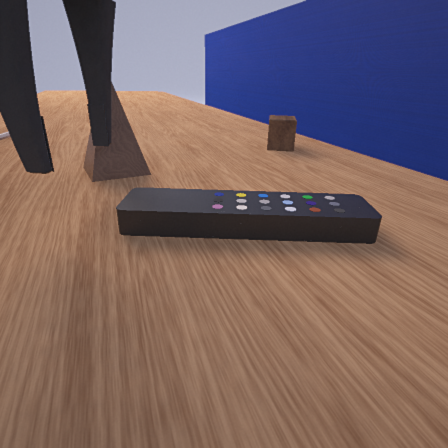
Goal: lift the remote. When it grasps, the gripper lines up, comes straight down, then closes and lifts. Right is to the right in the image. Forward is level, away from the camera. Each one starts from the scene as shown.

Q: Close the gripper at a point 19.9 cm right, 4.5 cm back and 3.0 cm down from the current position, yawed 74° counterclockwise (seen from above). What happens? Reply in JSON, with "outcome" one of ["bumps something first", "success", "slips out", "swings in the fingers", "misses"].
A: {"outcome": "bumps something first"}

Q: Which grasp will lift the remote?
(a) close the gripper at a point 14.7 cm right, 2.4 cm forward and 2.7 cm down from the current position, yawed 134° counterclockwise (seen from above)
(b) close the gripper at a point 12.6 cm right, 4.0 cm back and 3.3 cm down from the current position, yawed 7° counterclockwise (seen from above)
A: (b)

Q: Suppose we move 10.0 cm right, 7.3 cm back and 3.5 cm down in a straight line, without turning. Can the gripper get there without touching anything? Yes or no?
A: No
